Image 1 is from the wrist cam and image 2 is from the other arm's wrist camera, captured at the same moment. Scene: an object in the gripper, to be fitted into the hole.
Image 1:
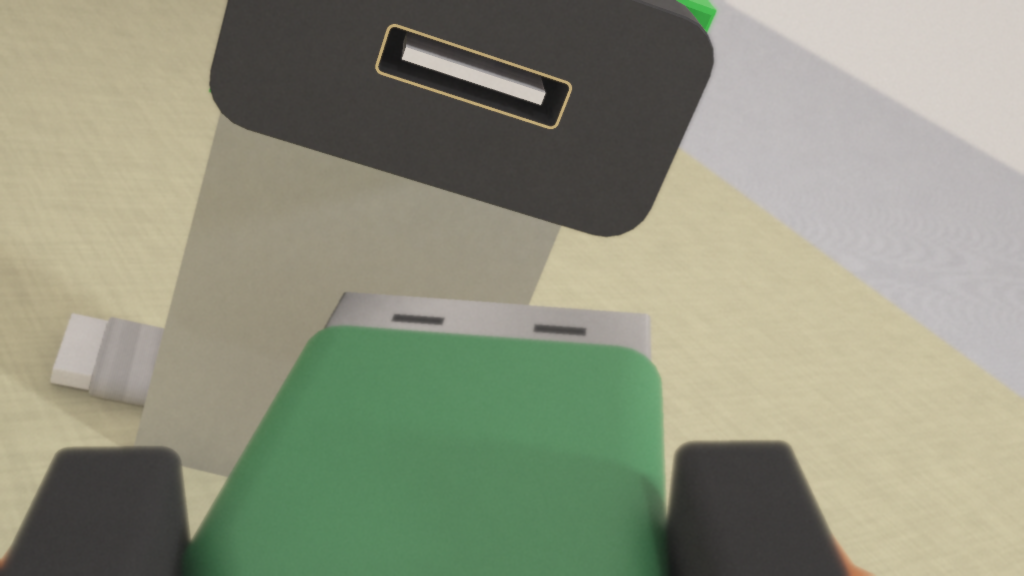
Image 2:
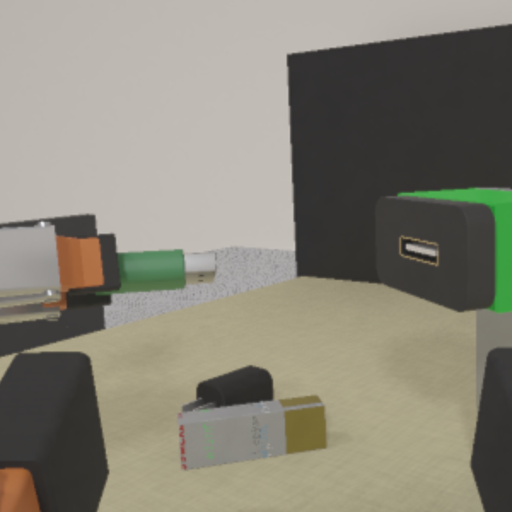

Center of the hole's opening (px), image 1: (474, 77)
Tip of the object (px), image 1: (494, 334)
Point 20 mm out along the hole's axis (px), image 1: (478, 115)
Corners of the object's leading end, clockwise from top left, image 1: (342, 290), (651, 313), (645, 378), (344, 355)
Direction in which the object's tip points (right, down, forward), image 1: [0.10, -0.40, 0.91]
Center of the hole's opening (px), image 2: (418, 250)
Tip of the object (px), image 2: (214, 268)
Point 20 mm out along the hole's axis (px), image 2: (378, 254)
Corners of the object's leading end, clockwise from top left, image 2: (215, 251), (216, 271), (213, 283), (212, 265)
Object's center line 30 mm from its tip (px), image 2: (136, 272)
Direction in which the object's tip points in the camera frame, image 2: [0.97, -0.06, 0.22]
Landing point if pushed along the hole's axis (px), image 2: (416, 247)
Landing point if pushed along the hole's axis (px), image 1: (468, 71)

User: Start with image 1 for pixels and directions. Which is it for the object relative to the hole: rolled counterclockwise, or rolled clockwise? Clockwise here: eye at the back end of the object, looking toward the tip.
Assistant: Counterclockwise

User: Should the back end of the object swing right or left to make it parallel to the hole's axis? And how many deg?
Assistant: Right, 9.0°

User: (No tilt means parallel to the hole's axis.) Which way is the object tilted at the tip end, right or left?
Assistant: Right

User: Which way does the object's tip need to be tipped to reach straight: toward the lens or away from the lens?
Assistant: Toward the lens, by 4.7°.

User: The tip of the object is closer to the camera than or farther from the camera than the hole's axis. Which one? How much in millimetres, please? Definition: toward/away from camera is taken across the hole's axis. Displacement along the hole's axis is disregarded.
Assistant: Closer, 1 mm

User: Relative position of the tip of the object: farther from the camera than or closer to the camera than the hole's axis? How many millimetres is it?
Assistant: Closer, 1 mm

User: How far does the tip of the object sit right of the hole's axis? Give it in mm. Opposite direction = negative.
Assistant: -1

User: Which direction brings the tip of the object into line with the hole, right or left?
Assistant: Right

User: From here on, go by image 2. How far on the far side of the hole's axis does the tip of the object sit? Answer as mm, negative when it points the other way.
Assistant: 1

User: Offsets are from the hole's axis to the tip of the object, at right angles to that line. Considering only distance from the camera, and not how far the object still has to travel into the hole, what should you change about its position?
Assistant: Move it closer to the camera

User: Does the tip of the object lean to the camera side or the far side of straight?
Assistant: It leans to the camera side, by 9.9°.
